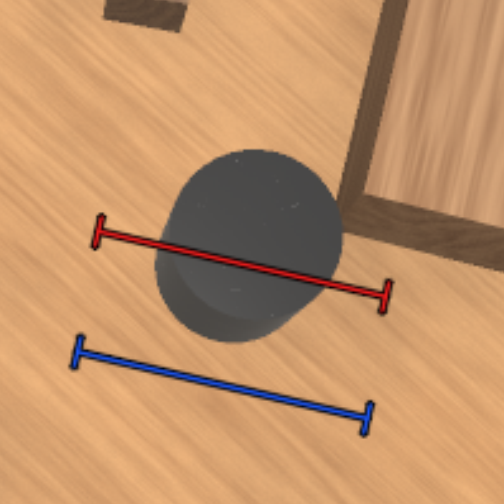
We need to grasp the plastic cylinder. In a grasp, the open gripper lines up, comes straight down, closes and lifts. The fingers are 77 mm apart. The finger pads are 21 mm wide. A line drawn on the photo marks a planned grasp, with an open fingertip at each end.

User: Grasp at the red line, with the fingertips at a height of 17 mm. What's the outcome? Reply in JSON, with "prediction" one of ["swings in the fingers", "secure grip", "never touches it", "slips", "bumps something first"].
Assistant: {"prediction": "secure grip"}
